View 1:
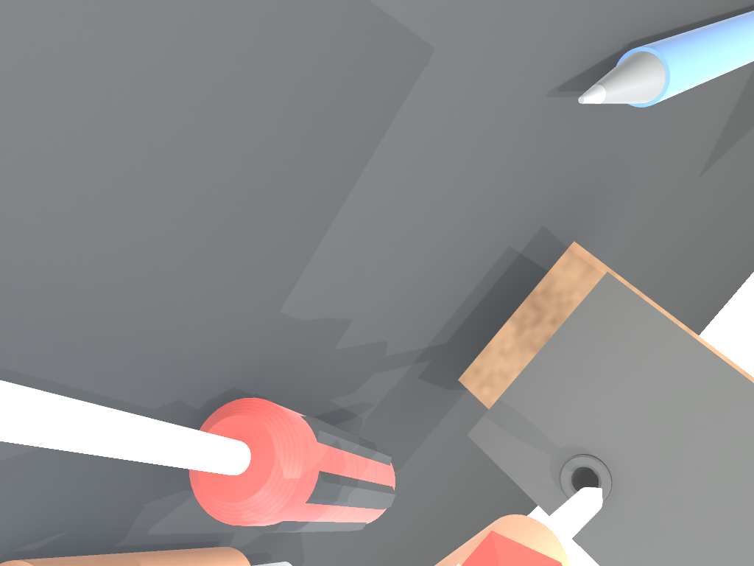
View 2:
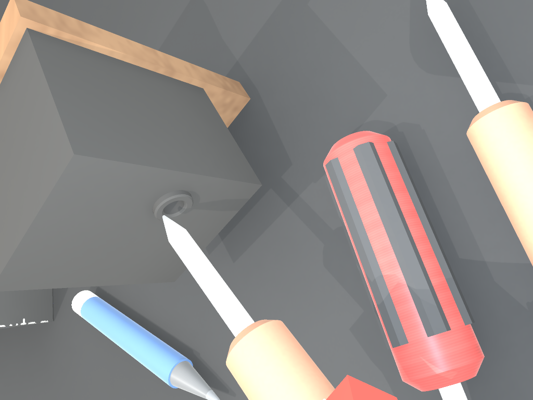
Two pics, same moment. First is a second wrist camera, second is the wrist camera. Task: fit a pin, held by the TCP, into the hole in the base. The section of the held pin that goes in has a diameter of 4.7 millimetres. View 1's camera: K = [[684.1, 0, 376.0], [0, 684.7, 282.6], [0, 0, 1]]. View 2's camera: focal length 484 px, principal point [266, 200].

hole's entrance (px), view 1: [584, 480]
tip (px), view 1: [600, 489]
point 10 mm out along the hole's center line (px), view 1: [575, 488]
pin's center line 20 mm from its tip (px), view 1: [566, 521]
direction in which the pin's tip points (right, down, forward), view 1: [0.56, -0.02, 0.83]
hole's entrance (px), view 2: [174, 209]
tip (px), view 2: [163, 216]
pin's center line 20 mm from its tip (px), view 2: [206, 276]
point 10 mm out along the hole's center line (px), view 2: [190, 242]
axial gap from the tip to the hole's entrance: 1.5 mm
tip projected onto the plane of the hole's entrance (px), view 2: [161, 211]
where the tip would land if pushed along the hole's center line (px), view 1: [601, 488]
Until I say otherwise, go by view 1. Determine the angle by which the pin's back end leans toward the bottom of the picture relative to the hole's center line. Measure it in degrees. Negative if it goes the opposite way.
8
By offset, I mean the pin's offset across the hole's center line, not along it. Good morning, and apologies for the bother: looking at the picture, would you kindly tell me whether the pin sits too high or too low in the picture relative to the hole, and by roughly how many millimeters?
Too low, by 1.2 mm
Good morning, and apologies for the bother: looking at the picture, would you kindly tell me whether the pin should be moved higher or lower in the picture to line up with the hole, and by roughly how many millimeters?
Higher, by 1.2 mm
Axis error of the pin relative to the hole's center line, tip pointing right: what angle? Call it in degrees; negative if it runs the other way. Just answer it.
8
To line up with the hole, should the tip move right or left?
left
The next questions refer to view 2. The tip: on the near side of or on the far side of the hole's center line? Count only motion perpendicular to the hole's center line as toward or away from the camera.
near side
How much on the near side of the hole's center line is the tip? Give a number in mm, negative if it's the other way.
1.5
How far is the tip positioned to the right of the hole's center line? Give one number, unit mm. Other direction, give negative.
-3.1
